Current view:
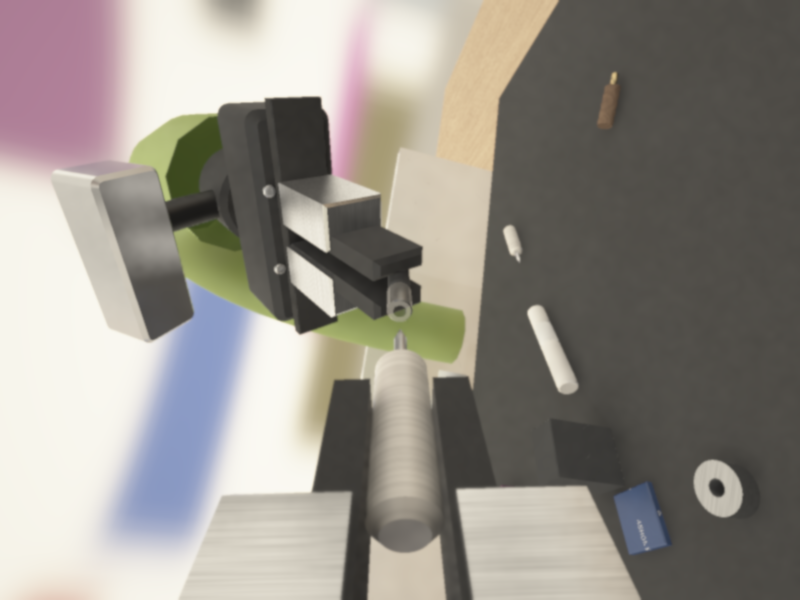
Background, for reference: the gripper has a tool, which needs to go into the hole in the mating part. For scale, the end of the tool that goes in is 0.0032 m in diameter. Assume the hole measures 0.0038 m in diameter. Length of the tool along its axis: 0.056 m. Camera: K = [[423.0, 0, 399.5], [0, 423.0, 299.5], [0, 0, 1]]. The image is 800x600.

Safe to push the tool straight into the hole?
Yes. It's lined up and straight, so slide it straight in.
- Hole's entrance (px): (399, 311)
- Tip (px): (400, 330)
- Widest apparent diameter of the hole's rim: 13 px
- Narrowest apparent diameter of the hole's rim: 12 px
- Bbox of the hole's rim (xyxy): [393, 305, 406, 317]
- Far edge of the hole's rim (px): (399, 317)
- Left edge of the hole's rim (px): (393, 311)
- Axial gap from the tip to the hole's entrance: 10.3 mm
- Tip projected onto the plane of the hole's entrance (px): (399, 311)
